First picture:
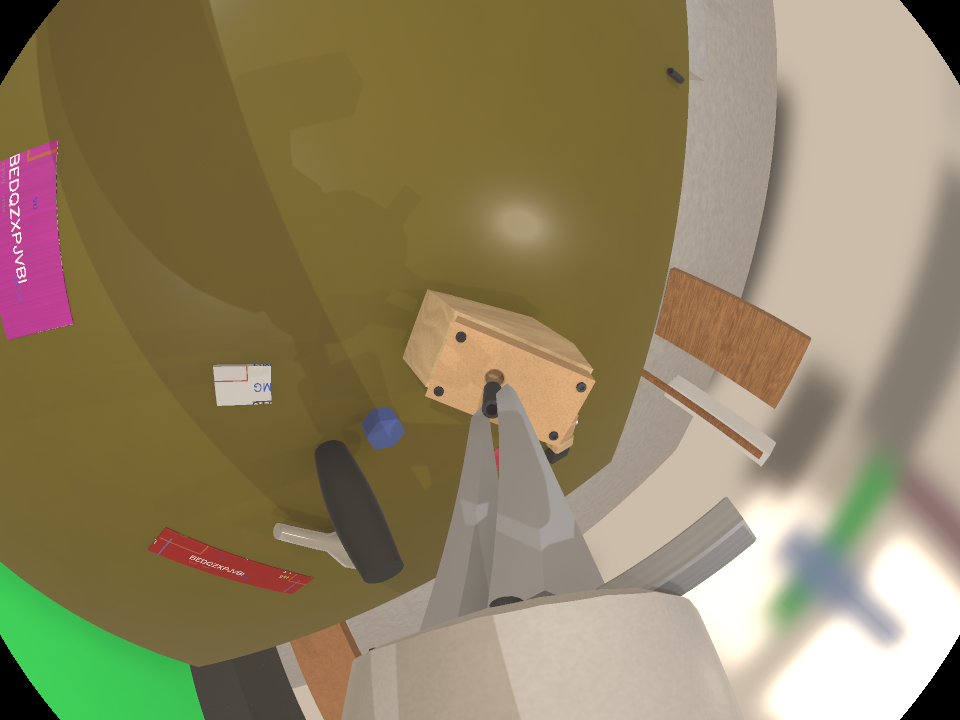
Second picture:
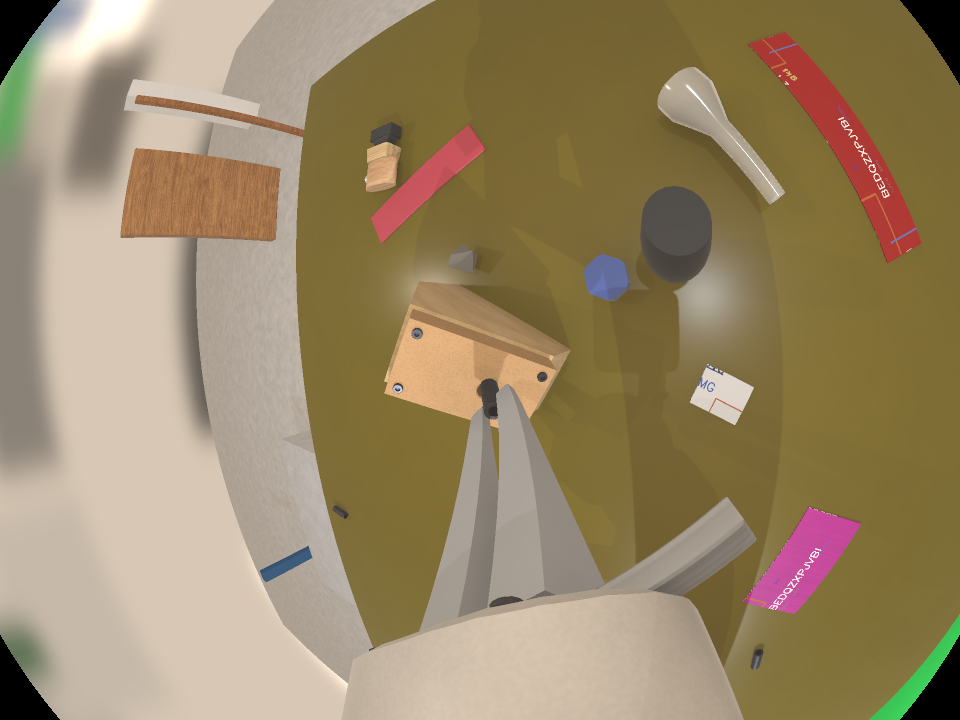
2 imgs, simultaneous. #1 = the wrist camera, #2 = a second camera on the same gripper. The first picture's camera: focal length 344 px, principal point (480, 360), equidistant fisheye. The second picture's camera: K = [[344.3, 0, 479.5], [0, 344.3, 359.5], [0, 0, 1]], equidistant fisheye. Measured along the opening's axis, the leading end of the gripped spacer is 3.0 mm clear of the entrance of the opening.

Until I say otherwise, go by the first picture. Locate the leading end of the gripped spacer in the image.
(492, 389)
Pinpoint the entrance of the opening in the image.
(494, 378)
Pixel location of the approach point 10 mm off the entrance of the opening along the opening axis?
(494, 387)
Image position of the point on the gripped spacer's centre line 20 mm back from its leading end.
(492, 408)
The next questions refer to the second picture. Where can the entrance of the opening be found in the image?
(486, 391)
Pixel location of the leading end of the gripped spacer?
(488, 386)
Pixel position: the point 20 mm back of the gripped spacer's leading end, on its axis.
(493, 409)
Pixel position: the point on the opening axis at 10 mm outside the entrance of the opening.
(488, 402)
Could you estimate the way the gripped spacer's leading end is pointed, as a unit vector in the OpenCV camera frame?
[-0.08, -0.43, 0.90]
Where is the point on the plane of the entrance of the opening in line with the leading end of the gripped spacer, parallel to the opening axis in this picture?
(488, 383)
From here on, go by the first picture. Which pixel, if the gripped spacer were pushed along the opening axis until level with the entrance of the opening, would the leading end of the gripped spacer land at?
(492, 387)
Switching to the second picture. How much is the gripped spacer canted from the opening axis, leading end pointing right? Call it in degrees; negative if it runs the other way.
0
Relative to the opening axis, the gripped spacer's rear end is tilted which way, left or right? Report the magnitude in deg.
0°
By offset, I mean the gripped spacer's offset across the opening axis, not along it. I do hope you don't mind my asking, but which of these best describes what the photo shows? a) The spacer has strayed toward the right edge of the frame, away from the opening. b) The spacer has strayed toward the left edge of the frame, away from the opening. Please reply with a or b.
a
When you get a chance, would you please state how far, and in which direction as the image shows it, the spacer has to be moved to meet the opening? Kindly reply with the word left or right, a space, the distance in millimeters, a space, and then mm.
left 2 mm
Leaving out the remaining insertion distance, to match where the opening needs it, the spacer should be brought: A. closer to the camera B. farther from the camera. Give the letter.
B
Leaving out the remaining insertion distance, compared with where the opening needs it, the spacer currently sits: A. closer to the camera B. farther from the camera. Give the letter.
A
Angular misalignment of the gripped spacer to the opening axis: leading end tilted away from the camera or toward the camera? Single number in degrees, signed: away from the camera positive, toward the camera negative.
0
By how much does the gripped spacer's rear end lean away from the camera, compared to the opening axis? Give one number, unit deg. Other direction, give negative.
0
